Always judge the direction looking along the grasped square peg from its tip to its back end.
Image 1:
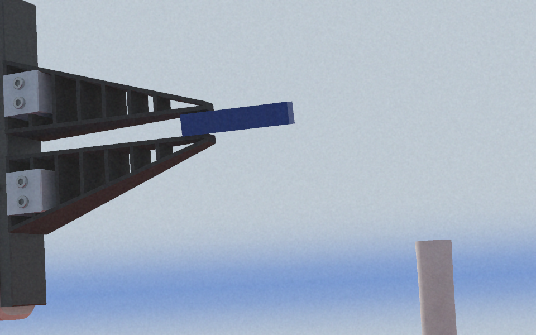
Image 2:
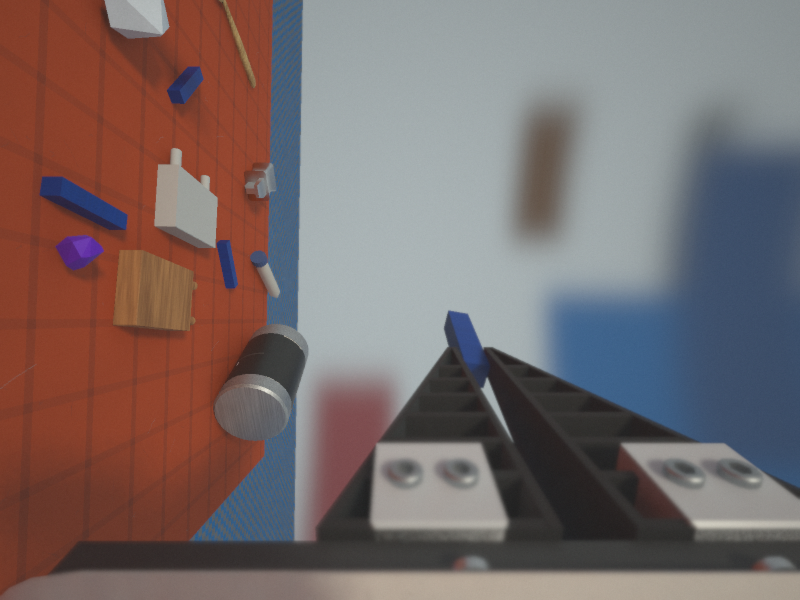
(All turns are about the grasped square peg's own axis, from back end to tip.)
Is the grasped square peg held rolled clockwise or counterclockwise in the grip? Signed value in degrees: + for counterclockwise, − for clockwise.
10
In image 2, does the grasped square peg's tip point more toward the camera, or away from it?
away
